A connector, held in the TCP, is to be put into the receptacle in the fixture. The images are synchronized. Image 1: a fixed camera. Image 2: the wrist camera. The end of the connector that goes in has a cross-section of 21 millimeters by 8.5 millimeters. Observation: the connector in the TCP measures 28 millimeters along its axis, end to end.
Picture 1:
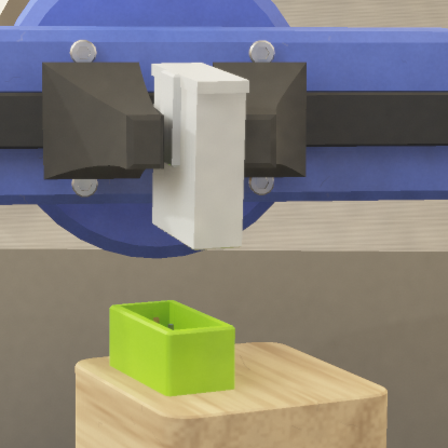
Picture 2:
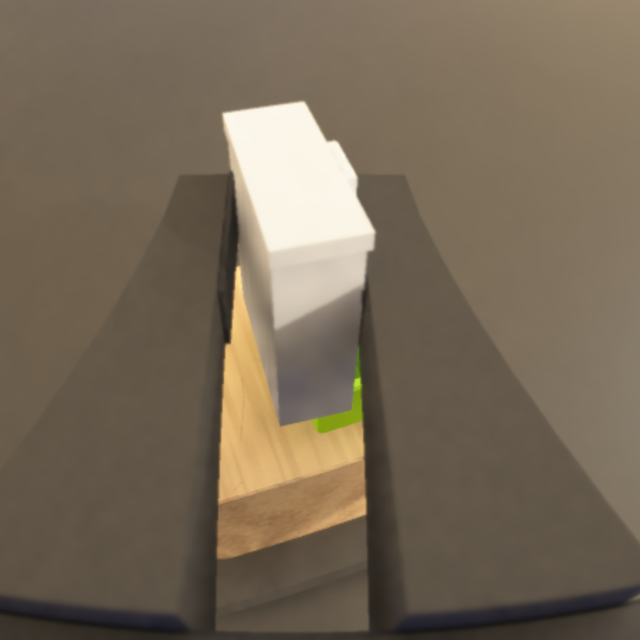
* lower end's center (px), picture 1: (195, 236)
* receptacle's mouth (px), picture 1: (170, 315)
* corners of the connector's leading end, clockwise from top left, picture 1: (152, 224), (198, 222), (241, 247), (193, 250)
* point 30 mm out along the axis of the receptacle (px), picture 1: (171, 132)
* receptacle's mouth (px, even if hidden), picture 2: (329, 322)
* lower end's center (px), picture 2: (293, 351)
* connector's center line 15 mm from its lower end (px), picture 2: (291, 264)
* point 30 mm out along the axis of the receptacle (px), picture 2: (338, 164)
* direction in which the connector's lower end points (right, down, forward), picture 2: [0.01, 0.72, 0.69]
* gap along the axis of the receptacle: 11.0 mm
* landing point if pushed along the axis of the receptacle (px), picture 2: (293, 396)
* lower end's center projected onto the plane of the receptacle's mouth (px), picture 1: (195, 299)

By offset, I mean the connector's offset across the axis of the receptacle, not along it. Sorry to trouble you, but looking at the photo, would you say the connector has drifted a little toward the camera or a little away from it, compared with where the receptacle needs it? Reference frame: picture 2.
toward

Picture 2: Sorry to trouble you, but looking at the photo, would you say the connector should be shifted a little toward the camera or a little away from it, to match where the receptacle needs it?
away

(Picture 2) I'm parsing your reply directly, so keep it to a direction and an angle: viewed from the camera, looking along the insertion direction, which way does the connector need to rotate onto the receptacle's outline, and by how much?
counterclockwise 5°

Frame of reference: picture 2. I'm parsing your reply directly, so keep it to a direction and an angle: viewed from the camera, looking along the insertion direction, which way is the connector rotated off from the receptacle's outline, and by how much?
clockwise 5°

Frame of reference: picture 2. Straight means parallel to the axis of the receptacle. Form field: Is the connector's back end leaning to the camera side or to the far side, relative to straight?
The back end leans 3° to the far side.

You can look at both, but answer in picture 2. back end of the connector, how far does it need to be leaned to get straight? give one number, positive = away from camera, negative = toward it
-3°

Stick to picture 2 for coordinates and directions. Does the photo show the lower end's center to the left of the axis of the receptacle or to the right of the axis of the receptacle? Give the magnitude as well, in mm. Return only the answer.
4.8 mm left

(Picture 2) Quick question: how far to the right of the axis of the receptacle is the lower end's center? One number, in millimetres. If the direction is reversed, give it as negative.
-4.8

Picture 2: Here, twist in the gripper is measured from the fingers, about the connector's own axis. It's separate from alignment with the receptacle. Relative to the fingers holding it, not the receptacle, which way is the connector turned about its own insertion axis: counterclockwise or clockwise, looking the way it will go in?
Counterclockwise

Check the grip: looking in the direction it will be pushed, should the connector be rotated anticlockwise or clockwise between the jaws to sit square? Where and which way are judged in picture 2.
It should be rotated clockwise between the jaws.

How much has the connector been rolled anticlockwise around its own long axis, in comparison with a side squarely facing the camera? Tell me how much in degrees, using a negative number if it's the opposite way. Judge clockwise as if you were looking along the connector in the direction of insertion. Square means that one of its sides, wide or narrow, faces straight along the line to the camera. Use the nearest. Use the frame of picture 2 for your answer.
13
